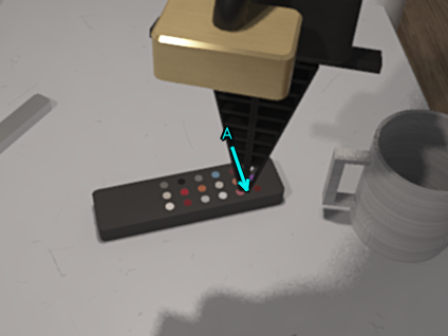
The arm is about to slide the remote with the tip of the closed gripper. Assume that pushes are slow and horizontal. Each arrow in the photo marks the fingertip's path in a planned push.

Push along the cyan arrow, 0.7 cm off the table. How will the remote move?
It slides, and turns clockwise by about 15° (seen from above).
